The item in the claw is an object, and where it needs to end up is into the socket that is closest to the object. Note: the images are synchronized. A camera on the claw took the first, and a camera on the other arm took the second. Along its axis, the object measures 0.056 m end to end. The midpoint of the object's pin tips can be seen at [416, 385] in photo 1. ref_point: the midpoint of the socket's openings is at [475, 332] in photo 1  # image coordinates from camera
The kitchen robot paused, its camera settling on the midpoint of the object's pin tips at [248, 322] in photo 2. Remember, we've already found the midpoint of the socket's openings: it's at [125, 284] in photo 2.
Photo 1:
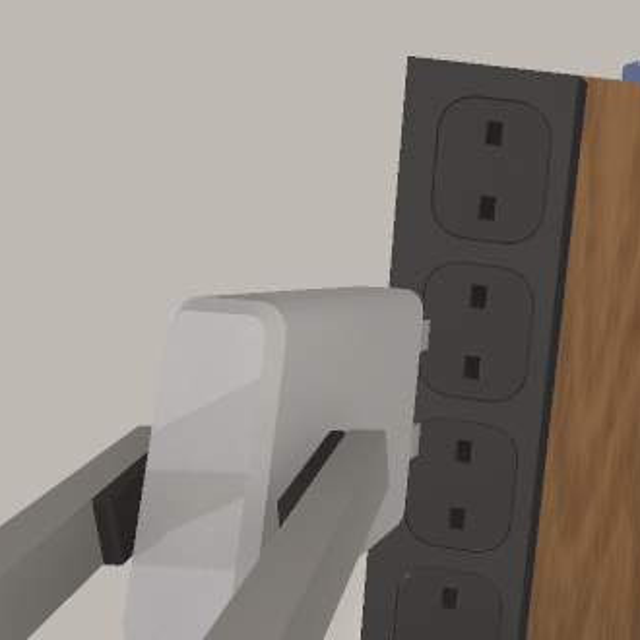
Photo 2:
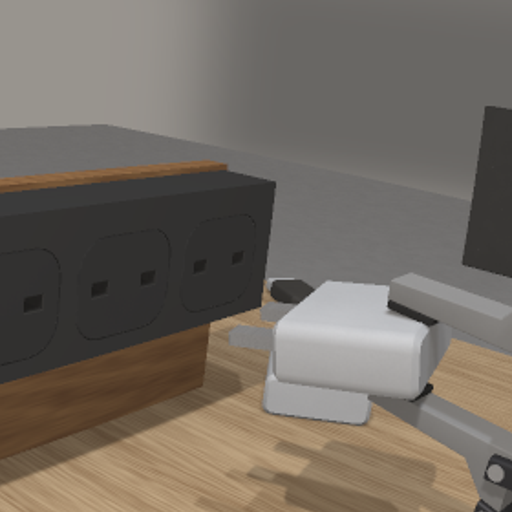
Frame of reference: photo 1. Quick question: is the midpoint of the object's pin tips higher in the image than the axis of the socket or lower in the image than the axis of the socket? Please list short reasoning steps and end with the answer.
Tip at [416, 385], socket at [475, 332]
Gap along the axis ≈ 45.7 mm
Pushed straight in, it lands at [476, 318]
Its miss has a component of 14.2 px toward the top of the picture
Scale that way ≈ 3.26 px/mm
Offset = 14.2 / 3.26 = 4.4 mm
Answer: higher
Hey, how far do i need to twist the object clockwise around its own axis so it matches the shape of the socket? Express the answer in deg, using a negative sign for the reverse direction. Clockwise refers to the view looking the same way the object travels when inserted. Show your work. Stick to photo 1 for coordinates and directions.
Across its tip, its midline runs from [410, 452] to [422, 319]
Matched to the socket, that would run from [405, 452] to [427, 319]
So it's rolled about 5° anticlockwise
Answer: 5
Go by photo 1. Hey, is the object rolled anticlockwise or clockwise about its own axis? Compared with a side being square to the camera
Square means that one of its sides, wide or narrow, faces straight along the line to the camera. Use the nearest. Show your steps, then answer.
Across its tip, its midline runs from [410, 452] to [422, 319]
Square to the camera, that would run from [437, 449] to [396, 323]
So it's rolled about 26° clockwise
Answer: clockwise
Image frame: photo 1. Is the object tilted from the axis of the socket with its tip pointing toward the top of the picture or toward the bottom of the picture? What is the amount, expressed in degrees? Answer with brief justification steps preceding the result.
Tip at [416, 385]
50 mm back along its center line: [231, 462]
If it were straight, that would be at [268, 549]
The difference has a component of 78.2 px toward the top of the picture
At about 7.11 px/mm, that's 78.2 / 7.11 = 11.0 mm
Its rear end leans asin(11.0 / 50) = 13° that way, so its tip points toward the bottom of the picture
Answer: down, 13 degrees
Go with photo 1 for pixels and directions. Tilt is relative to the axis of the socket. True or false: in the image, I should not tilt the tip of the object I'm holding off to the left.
False
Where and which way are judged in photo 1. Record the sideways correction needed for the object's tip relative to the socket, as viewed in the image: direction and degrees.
Left, 6°
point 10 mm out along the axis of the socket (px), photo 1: [465, 344]
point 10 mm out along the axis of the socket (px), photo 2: [148, 292]
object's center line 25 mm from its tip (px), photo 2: [330, 331]
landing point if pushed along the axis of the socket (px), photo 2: [134, 282]
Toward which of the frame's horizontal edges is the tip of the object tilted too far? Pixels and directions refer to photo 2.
Toward the bottom edge
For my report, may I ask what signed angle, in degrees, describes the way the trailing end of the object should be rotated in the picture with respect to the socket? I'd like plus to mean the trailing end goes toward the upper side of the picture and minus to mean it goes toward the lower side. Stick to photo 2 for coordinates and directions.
-12°
